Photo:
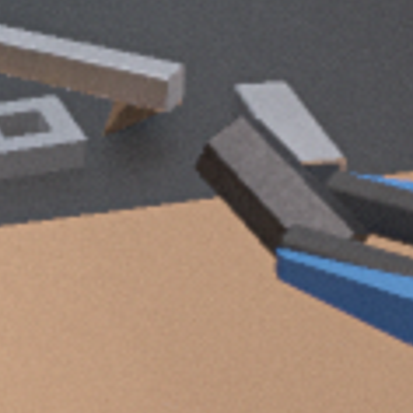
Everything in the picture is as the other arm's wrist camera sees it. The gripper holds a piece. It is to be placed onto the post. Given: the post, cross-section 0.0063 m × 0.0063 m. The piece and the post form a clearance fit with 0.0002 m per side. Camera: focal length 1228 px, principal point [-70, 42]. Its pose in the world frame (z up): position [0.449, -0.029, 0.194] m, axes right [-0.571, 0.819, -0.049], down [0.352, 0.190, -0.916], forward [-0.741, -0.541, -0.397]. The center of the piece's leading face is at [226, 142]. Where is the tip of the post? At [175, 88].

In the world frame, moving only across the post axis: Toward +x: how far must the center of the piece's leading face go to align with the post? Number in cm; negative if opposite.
0.69
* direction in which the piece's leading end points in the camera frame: [-0.52, -0.65, 0.56]
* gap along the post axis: 0.65 cm

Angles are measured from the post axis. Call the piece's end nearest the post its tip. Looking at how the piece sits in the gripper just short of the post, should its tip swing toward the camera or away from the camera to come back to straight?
Its tip should swing 7° toward the camera.

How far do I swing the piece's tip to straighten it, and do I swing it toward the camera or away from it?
7°, toward the camera
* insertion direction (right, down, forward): [-0.82, -0.19, 0.54]

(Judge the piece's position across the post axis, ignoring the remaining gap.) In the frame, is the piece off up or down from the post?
down

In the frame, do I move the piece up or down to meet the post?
up

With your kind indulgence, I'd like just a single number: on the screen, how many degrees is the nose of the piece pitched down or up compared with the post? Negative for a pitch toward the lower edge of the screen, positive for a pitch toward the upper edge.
+31°

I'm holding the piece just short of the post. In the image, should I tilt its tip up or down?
Down
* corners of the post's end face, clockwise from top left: [167, 78], [184, 64], [182, 98], [166, 113]

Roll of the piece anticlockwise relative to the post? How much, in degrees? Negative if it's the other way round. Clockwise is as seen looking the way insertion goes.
-24
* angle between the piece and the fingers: 32 degrees
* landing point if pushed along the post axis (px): [190, 133]
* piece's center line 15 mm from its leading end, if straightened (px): [313, 164]

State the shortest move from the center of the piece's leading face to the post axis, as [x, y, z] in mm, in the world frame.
[6.9, 0.0, 11.6]
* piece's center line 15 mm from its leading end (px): [286, 207]

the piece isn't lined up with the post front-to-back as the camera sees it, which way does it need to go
forward, toward the camera
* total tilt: 32 degrees
